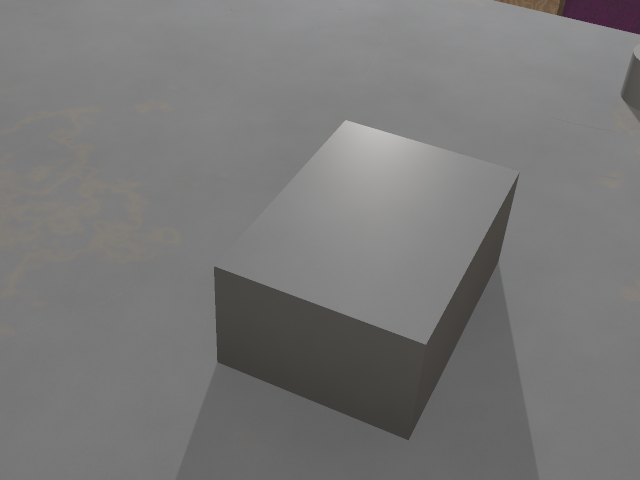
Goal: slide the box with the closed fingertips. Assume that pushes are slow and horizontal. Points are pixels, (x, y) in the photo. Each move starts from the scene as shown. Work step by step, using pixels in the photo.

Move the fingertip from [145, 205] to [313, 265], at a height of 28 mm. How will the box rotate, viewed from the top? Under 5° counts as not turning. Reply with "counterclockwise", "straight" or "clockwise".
Center of mass: [373, 263]
Looking along the push, its line passes 18 mm right of the center of mass.
Pushing on the right turns it counterclockwise.
Answer: counterclockwise

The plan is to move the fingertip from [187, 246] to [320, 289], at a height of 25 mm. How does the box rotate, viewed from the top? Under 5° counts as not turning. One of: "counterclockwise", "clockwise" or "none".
Center of mass: [373, 263]
Looking along the push, its line passes 24 mm right of the center of mass.
Pushing on the right turns it counterclockwise.
Answer: counterclockwise
